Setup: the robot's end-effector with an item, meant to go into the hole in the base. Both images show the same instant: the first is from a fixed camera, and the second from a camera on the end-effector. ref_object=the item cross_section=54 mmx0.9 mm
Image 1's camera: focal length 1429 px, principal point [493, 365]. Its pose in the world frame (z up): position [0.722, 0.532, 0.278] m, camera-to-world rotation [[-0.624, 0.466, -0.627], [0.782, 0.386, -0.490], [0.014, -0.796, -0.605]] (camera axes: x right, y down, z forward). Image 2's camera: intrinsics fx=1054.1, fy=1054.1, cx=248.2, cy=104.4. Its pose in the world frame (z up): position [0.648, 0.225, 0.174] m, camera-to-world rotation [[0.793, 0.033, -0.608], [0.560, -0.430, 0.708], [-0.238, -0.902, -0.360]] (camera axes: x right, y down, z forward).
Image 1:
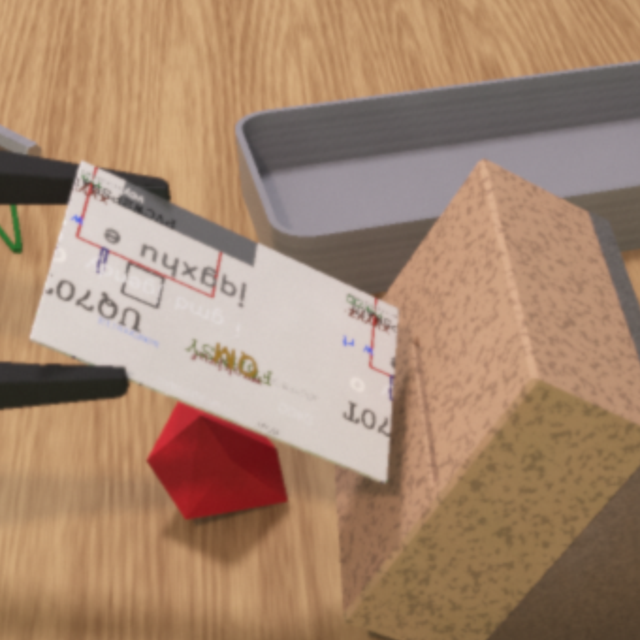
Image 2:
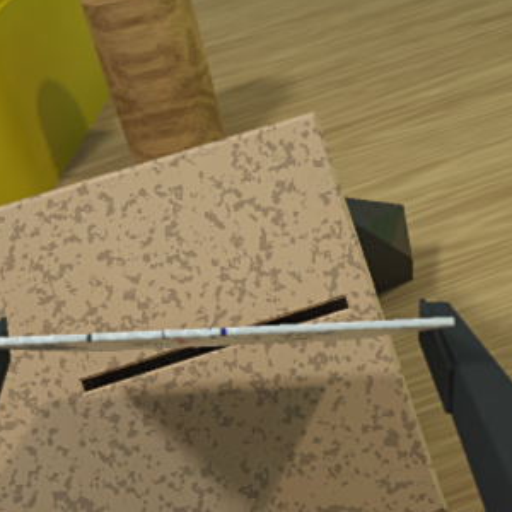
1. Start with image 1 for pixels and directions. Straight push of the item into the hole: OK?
No. Twist the item 14.8° counterclockwise, as seen from its rear end. Then push it straight in.
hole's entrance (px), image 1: [424, 406]
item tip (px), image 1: [392, 392]
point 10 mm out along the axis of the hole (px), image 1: [389, 391]
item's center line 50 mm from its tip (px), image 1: [206, 311]
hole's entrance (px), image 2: [216, 344]
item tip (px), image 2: [215, 343]
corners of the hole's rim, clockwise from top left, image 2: [81, 381], [345, 297], [349, 308], [84, 392]
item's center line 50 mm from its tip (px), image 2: [215, 338]
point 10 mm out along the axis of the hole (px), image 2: [216, 344]
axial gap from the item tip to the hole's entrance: 9 mm
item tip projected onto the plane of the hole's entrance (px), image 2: [216, 343]
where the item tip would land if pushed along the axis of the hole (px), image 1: [424, 406]
